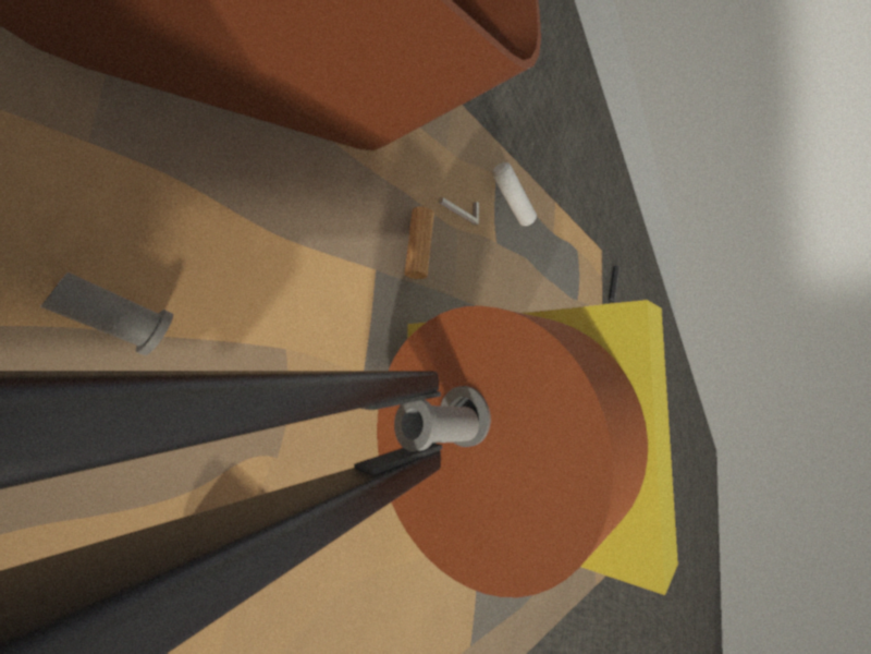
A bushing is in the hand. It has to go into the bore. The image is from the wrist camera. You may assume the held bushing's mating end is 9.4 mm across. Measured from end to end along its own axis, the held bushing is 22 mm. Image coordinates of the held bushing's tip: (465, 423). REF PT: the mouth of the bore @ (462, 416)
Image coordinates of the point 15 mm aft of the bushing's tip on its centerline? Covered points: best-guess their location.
(431, 424)
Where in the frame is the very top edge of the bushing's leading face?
(463, 407)
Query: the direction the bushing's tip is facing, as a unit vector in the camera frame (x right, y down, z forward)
[0.64, 0.19, 0.75]
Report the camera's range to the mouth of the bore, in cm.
11.7 cm
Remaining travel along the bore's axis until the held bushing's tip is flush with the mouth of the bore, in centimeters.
0.21 cm
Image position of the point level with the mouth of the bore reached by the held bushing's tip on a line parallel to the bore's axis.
(469, 423)
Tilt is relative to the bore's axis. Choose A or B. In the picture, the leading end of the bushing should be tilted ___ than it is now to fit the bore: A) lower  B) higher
B
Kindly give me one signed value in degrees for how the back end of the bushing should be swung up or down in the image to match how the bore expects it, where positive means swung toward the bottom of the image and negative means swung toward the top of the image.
+6°
